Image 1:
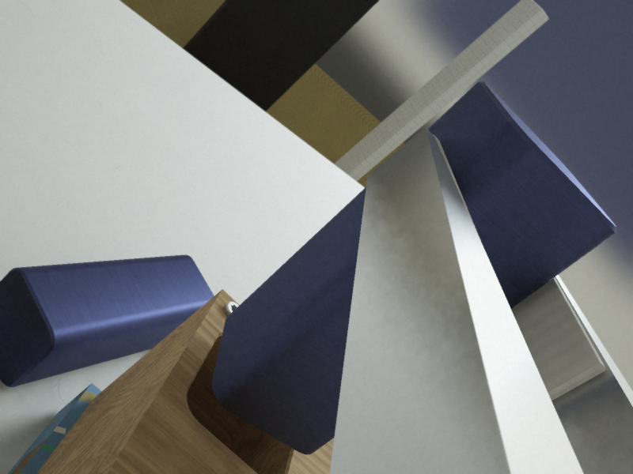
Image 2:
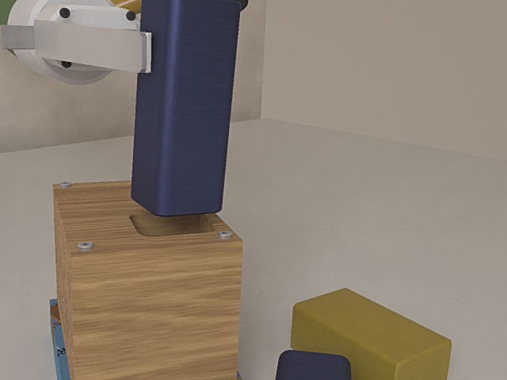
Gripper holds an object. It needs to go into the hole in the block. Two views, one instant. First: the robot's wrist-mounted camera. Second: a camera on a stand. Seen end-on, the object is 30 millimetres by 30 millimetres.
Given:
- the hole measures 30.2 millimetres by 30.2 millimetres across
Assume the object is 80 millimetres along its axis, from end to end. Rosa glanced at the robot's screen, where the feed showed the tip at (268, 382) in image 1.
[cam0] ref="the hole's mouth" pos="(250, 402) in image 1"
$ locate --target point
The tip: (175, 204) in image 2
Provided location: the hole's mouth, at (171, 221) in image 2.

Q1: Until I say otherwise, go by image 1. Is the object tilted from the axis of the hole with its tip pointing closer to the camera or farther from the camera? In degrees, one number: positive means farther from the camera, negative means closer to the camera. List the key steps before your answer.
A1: Tip at (268, 382)
50 mm back along its center line: (425, 251)
If it were straight, that would be at (434, 261)
The difference has a component of 1.4 px closer to the camera
At about 1.29 px/mm, that's 1.4 / 1.29 = 1.1 mm
Its tail end leans asin(1.1 / 50) = 1° that way, so its tip points farther from the camera
So: +1

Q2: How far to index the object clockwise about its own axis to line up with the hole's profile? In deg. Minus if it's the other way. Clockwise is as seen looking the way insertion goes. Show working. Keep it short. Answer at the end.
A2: Across its tip, its midline runs from (219, 351) to (313, 410)
Matched to the hole, that would run from (222, 343) to (312, 418)
So it's rolled about 11° counterclockwise
So: +11

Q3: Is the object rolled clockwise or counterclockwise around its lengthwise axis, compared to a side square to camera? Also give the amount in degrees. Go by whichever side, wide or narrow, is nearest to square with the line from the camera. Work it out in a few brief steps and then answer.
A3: Across its tip, its midline runs from (219, 351) to (313, 410)
Square to the camera, that would run from (231, 334) to (306, 430)
So it's rolled about 31° counterclockwise
So: counterclockwise, 31°

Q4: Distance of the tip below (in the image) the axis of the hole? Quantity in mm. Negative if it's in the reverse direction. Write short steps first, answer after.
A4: Tip at (268, 382), hole at (250, 402)
Gap along the axis ≈ 7.5 mm
Pushed straight in, it lands at (247, 397)
Its miss has a component of 6.2 px up in the image
Scale that way ≈ 4.21 px/mm
Offset = 6.2 / 4.21 = 1.5 mm
So: -1.5

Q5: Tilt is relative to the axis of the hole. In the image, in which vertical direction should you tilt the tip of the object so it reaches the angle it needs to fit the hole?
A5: Up

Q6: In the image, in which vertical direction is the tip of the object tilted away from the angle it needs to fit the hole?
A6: Down
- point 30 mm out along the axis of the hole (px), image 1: (341, 337)
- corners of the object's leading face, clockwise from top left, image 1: (228, 311), (313, 368), (312, 460), (209, 399)
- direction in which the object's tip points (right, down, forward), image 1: [-0.68, 0.63, 0.38]
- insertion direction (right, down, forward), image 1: [-0.72, 0.59, 0.37]
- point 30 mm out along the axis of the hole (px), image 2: (172, 149)
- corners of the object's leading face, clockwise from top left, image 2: (128, 196), (191, 193), (224, 212), (157, 217)
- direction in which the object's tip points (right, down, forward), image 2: [-0.10, 0.96, 0.25]
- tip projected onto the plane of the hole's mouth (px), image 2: (175, 222)
